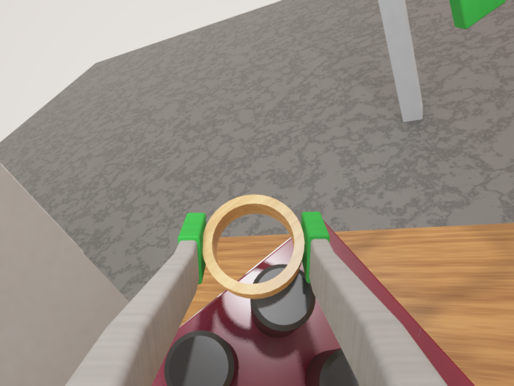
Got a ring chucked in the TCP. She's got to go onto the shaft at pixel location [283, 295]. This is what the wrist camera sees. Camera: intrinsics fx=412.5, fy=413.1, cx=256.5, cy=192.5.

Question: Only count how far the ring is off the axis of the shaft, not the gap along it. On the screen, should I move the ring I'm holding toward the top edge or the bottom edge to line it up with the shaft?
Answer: bottom
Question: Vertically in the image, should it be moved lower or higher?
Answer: Lower
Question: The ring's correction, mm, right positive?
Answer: 10.7 mm
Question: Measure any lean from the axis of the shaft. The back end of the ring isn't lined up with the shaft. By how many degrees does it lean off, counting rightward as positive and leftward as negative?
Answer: -4°
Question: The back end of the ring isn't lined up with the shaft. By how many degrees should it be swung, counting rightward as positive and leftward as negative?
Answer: +4°
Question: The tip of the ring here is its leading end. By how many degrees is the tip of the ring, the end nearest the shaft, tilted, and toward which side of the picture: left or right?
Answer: 4° to the right
